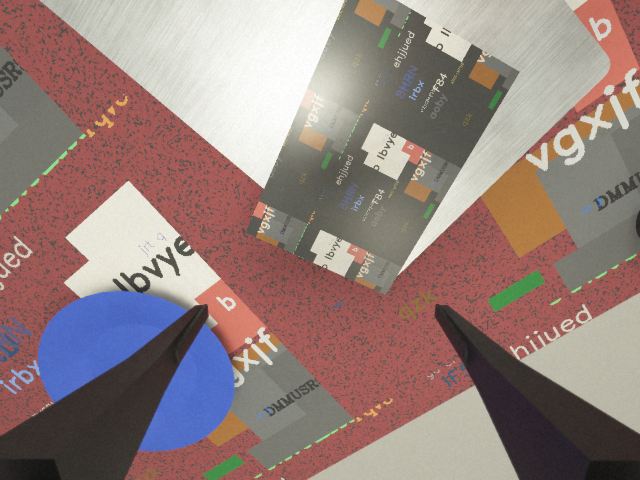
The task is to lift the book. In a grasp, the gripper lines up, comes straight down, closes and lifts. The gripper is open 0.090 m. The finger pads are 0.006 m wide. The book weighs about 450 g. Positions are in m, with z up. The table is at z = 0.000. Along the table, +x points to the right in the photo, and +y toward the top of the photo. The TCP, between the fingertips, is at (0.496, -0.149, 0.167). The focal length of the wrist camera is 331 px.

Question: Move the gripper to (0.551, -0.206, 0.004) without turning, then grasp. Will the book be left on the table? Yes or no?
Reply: Yes

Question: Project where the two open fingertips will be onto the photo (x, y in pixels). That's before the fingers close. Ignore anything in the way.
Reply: (332, 273) and (430, 273)

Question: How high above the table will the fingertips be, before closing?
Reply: 0.004 m
